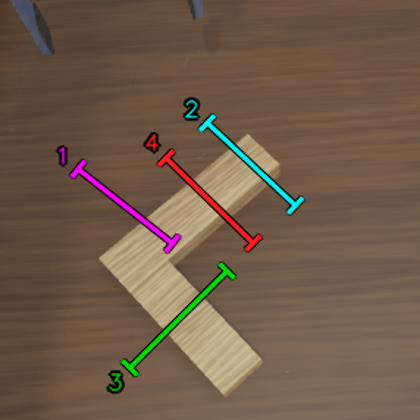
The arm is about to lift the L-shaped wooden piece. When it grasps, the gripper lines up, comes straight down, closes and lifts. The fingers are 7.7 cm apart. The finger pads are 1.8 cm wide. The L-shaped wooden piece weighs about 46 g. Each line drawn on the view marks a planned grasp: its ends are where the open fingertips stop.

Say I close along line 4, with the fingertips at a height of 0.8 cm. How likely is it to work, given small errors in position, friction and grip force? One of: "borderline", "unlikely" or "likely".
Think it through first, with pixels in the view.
Open fingertips: (166, 158) and (253, 243)
Way in: clear.
The fingers overlap it by 0.6 cm from their tips.
Width at the pads: 2.7 cm
Once gripped, the pads press on it head-on.
Weight: about 46 g
Center of mass: (194, 259), 3.8 cm horizontally from the middle of where it's gripped
The pads can hold that.
Answer: likely
